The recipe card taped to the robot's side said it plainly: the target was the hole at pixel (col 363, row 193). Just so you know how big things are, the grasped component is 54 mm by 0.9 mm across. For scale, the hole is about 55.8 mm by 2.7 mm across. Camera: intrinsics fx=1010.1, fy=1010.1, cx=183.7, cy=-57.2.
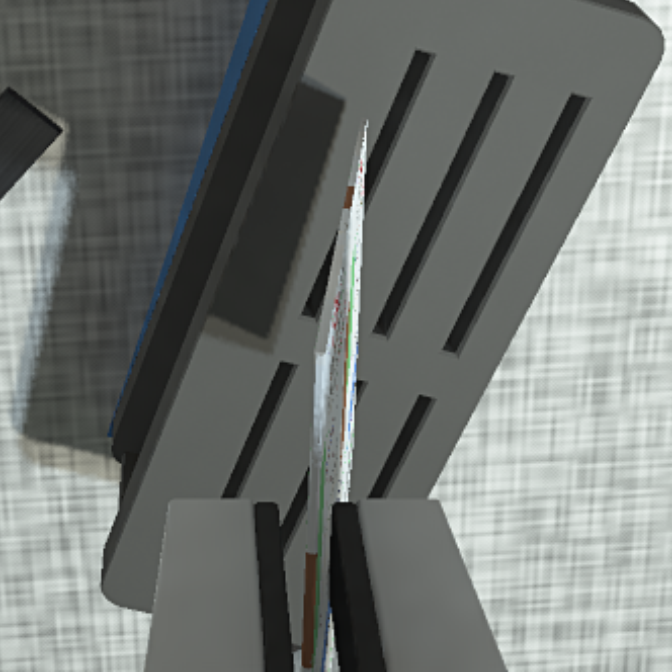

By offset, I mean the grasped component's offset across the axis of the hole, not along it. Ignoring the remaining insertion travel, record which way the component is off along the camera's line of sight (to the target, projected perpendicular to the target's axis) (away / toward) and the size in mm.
Away, 7.1 mm

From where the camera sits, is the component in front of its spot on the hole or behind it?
behind

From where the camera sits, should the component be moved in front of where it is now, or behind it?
in front

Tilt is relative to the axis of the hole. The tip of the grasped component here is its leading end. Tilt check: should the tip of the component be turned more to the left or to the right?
left

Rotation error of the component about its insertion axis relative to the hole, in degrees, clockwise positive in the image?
-17

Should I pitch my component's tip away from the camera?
No.

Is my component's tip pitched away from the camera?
Yes.

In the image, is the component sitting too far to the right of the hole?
No
